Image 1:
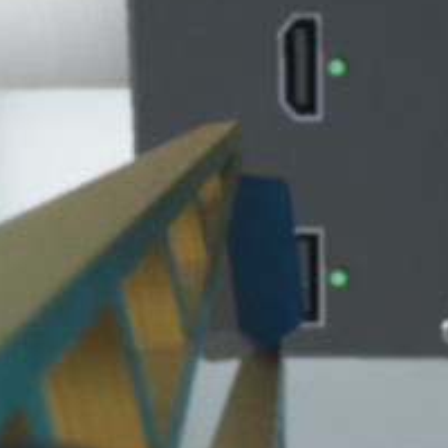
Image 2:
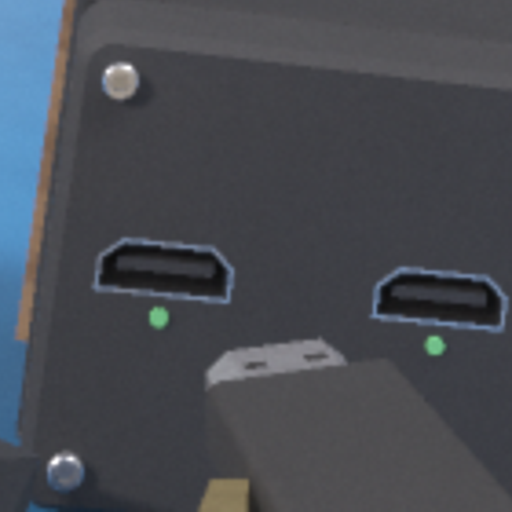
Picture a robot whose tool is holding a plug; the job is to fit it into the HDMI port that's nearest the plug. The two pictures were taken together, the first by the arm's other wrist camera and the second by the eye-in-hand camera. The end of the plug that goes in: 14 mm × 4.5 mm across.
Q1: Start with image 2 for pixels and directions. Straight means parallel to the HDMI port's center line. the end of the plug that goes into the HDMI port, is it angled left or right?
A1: left
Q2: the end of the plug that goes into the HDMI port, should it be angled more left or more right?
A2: right
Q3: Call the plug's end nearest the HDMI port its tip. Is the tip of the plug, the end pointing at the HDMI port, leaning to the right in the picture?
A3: No
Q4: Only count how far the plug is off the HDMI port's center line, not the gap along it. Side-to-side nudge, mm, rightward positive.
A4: -10 mm
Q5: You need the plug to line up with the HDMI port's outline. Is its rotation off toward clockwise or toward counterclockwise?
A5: It's off toward counterclockwise.
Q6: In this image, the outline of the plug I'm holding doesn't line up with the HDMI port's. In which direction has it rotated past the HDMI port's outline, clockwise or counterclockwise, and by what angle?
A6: Counterclockwise, 8°.
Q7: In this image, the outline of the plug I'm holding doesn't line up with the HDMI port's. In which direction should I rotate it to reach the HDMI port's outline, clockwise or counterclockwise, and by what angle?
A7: Clockwise, 8°.
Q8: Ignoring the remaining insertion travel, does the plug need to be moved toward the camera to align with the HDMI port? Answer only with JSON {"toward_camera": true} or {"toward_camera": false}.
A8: {"toward_camera": true}
